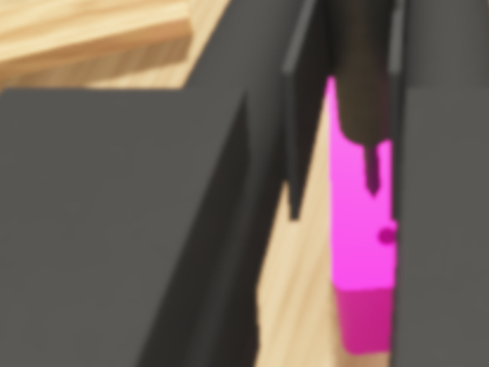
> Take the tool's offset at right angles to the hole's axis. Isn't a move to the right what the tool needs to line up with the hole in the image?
Yes

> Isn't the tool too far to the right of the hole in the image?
No

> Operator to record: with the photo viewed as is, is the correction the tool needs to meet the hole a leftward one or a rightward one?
Rightward

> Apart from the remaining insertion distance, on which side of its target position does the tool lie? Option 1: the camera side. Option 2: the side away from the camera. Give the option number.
2

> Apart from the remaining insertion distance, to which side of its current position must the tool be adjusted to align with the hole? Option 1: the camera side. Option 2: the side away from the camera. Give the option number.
1

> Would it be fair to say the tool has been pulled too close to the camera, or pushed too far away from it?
pushed
